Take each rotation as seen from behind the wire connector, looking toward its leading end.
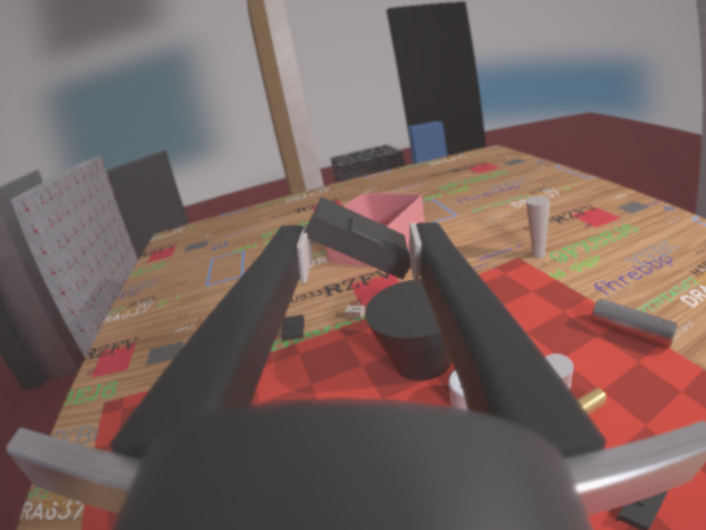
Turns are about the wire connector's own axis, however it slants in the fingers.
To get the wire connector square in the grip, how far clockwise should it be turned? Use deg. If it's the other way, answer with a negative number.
-27.5
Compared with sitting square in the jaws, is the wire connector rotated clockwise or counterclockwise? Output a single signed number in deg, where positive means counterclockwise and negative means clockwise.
-27.5
